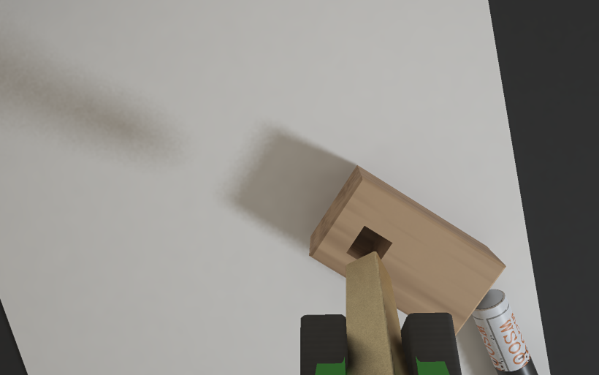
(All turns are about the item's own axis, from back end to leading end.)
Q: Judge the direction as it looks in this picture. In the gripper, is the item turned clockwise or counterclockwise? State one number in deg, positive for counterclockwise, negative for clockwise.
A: 28
